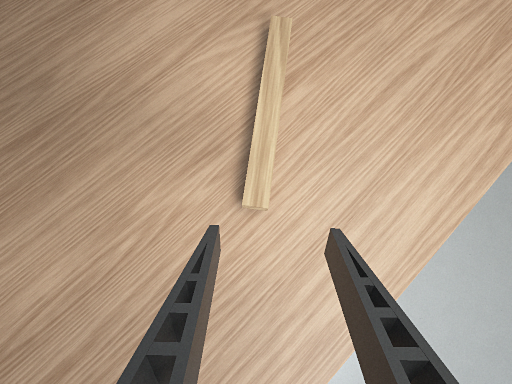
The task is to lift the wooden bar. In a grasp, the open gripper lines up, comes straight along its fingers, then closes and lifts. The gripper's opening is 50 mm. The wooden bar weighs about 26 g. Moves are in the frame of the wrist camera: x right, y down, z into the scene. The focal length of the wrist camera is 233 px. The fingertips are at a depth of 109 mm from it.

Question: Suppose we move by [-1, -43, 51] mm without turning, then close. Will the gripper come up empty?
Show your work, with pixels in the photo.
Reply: Open fingertips: [230, 160] and [303, 162]
Their height above the table: 31 mm
Way in: clear.
Between the pads: nothing. They close 19 mm to the side of it.
Answer: Yes
